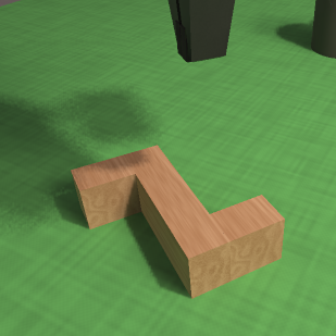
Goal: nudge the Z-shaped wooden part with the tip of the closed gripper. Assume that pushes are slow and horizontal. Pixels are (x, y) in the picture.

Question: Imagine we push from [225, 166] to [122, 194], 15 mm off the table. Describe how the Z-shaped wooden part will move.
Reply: It slides, and turns counterclockwise by about 35° (seen from above).
